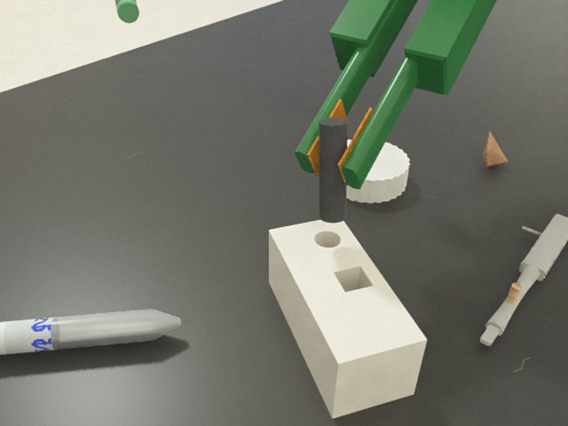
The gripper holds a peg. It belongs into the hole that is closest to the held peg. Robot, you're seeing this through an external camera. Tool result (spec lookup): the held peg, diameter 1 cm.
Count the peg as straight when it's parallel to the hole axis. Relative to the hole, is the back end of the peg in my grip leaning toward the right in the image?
No
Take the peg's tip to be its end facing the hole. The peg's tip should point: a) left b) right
a
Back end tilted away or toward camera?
away
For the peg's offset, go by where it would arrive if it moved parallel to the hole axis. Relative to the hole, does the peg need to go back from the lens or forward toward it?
Back from the lens, 2 mm.
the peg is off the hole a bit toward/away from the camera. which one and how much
toward, 2 mm
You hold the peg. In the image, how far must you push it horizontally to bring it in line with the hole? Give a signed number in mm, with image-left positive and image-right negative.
+1 mm
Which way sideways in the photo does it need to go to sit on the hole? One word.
left
